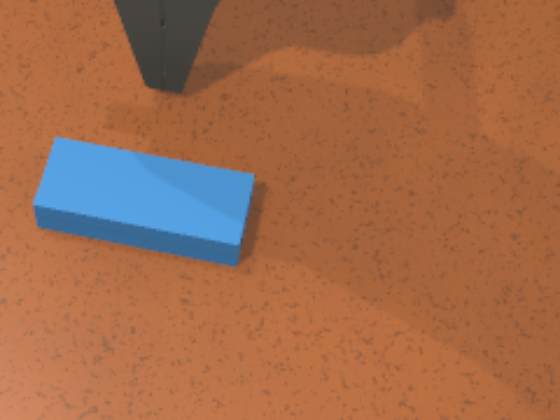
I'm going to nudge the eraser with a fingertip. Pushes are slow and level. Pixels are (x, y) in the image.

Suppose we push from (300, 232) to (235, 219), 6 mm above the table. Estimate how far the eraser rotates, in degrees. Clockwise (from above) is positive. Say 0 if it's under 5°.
0

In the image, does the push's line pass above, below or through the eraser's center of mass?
Through it

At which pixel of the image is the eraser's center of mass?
(145, 201)

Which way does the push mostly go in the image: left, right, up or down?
left
